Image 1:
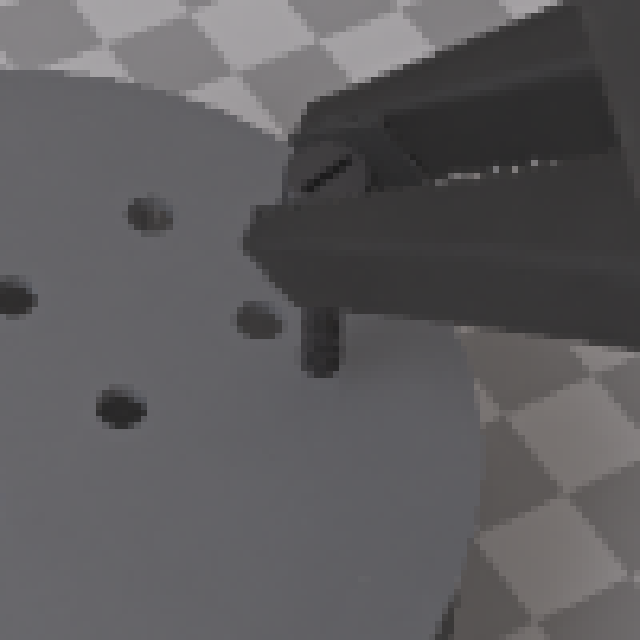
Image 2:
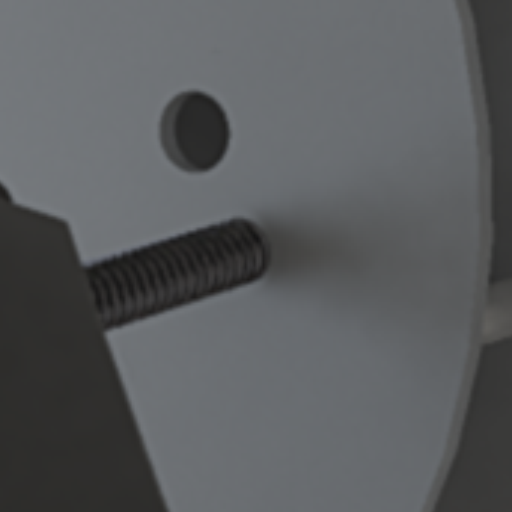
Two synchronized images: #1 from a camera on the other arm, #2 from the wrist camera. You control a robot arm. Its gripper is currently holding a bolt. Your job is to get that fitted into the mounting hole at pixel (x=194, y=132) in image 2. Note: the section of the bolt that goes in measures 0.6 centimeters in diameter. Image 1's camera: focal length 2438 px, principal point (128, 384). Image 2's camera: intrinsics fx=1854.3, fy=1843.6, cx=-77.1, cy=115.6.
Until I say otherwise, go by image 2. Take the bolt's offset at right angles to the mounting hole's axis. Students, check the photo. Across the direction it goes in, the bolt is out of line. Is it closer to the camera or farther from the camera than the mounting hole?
Closer
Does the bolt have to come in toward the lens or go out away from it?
out
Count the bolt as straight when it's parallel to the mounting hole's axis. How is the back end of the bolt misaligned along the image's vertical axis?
Tilted down
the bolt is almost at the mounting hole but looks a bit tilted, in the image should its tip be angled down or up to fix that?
its tip should be angled down.
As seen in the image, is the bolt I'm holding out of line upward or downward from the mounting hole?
downward
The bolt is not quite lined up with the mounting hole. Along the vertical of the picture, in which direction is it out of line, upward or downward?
Downward
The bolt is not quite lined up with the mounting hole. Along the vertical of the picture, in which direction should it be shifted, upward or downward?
Upward
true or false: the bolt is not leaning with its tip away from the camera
true
